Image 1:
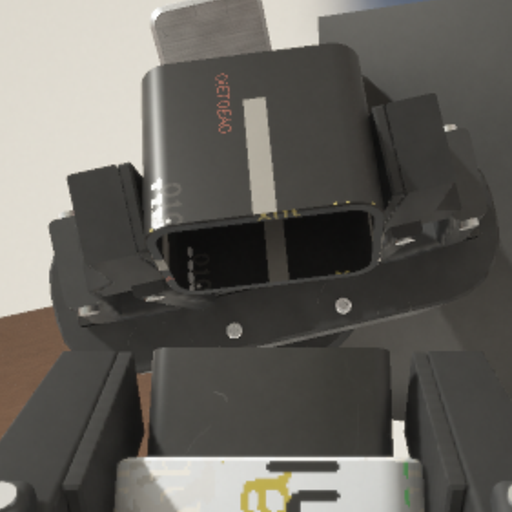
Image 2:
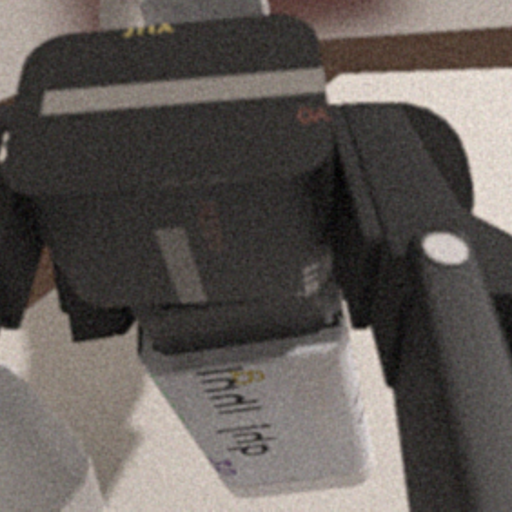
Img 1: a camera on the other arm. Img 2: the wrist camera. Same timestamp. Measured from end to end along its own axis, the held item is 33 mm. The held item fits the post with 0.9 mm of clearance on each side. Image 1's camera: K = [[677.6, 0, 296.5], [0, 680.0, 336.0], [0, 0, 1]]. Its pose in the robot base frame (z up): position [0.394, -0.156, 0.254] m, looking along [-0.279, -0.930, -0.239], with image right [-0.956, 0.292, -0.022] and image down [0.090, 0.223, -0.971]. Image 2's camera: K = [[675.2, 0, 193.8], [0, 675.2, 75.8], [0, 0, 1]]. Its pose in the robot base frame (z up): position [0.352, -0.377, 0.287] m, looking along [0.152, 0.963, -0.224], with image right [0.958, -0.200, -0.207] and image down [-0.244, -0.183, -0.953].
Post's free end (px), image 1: (273, 364)
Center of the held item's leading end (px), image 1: (269, 254)
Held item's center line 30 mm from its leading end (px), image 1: (256, 117)
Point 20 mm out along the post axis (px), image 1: (274, 248)
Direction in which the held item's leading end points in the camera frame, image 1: [0.10, 0.93, -0.36]
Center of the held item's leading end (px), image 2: (199, 223)
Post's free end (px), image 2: (218, 256)
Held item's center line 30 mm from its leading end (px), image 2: (168, 112)
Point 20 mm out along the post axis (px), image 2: (194, 195)
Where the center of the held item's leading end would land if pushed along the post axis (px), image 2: (227, 289)
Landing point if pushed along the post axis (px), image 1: (268, 373)

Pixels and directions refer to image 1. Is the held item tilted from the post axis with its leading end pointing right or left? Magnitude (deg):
Right, 5°

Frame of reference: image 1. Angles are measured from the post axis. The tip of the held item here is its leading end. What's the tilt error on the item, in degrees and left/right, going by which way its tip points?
5° right

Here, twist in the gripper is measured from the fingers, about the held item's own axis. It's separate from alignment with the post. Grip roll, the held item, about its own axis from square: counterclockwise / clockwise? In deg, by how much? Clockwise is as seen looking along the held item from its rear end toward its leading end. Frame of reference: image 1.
0°

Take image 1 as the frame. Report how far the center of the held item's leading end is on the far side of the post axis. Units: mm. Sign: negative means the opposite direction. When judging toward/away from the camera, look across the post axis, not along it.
7

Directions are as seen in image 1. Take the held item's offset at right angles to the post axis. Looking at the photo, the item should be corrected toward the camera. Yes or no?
Yes

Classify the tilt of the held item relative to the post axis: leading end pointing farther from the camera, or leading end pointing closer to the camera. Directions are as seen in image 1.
Closer

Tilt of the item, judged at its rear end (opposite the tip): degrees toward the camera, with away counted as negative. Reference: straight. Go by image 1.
-6°

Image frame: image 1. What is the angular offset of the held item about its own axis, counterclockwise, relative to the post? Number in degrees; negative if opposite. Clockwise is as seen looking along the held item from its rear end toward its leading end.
-4

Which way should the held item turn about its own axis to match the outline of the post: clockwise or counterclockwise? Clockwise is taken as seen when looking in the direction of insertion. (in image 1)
Counterclockwise

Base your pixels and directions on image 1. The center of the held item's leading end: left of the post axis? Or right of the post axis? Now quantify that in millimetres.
Left, 1 mm

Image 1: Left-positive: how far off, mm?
1 mm
